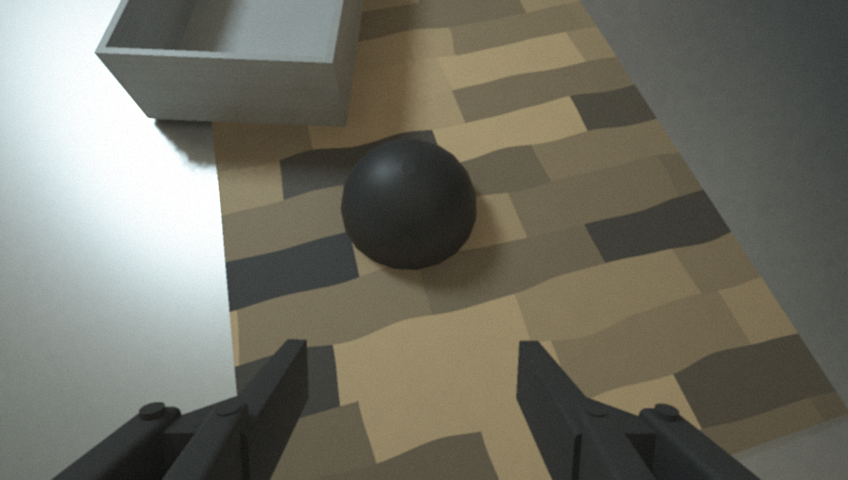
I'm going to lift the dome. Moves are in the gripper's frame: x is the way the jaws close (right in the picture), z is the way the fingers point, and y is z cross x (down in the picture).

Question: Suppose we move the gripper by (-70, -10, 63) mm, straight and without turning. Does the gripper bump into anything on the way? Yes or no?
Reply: No
